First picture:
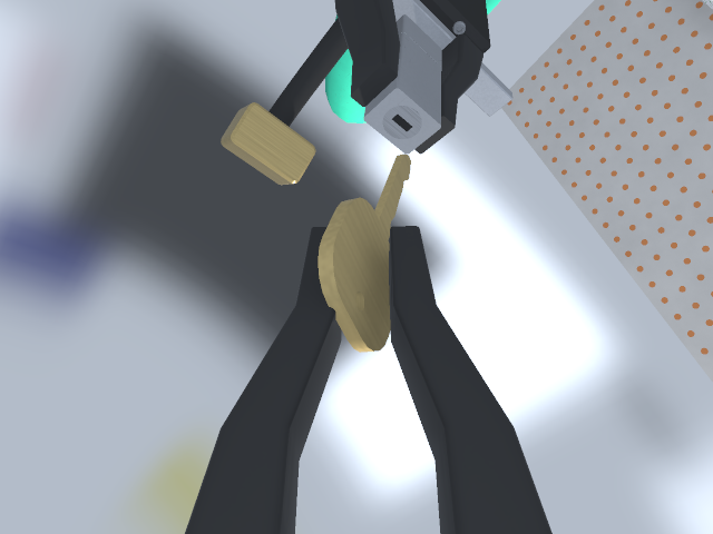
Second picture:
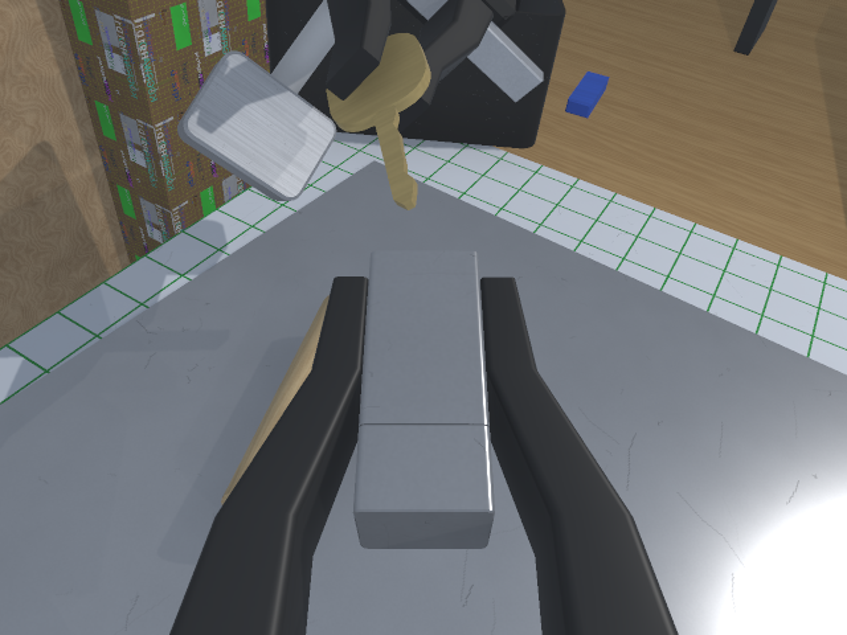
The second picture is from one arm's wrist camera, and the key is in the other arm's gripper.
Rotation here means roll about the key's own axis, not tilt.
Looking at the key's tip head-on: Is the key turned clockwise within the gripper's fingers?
Yes
